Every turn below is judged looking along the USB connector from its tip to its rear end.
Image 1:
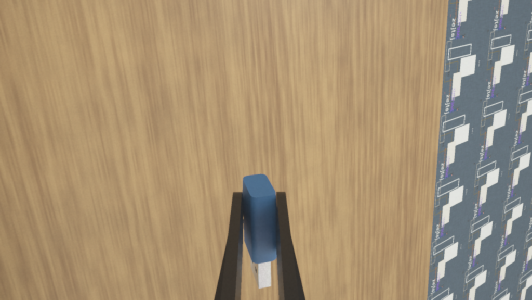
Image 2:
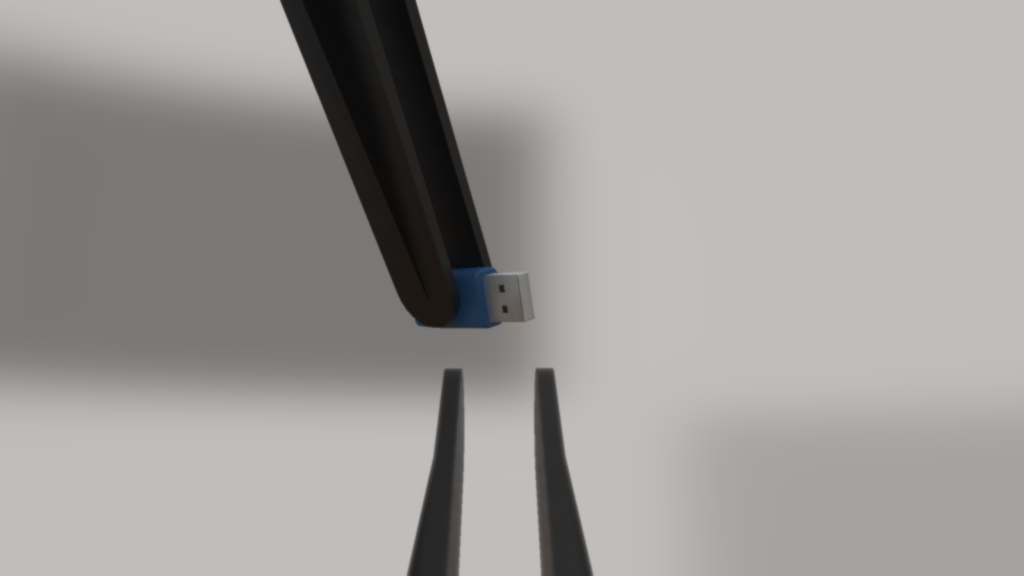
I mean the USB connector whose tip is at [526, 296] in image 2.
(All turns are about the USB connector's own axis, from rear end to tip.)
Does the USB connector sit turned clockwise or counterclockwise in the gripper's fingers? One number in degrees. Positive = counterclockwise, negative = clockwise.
-14
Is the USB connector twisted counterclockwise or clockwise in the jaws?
Clockwise
